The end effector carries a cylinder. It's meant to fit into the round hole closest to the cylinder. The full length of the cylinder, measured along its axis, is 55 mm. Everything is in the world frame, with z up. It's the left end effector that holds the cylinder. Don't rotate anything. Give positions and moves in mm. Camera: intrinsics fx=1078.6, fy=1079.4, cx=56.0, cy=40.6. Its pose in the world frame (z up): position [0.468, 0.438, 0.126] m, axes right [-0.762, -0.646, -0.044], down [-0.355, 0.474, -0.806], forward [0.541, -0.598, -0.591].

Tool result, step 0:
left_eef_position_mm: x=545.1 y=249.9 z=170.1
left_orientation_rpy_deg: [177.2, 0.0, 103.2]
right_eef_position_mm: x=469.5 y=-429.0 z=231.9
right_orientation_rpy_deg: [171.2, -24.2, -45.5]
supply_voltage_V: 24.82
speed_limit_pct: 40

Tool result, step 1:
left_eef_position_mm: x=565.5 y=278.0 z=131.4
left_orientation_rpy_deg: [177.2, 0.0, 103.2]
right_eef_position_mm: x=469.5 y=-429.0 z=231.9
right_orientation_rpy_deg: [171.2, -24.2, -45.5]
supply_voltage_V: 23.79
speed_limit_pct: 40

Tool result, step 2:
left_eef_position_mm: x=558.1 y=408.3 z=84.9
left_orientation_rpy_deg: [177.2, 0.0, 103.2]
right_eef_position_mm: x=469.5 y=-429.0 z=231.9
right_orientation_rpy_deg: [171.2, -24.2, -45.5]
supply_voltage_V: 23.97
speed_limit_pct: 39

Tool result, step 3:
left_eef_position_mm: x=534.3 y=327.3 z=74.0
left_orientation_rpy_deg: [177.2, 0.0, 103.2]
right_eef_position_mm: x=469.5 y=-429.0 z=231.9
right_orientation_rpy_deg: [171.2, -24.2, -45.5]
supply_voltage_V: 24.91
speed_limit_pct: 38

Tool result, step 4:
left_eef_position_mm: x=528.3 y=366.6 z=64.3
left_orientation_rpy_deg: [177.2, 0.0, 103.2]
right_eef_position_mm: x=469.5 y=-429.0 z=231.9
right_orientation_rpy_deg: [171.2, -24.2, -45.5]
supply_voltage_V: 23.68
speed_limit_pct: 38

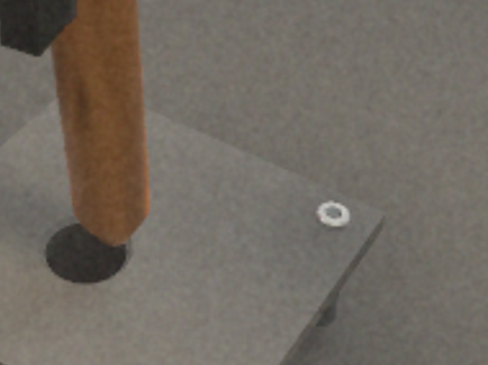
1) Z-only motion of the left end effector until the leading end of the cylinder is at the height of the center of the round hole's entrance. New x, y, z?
x=528.3 y=366.6 z=57.0

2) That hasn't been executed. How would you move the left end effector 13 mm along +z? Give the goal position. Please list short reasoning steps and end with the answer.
Now at x=528.3 y=366.6 z=64.3
Move by x=0.0 y=0.0 z=13.0
x: 528.3 + 0.0 = 528.3
y: 366.6 + 0.0 = 366.6
z: 64.3 + 13.0 = 77.3
Answer: x=528.3 y=366.6 z=77.3

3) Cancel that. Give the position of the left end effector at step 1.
x=565.5 y=278.0 z=131.4

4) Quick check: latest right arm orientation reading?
[171.2, -24.2, -45.5]
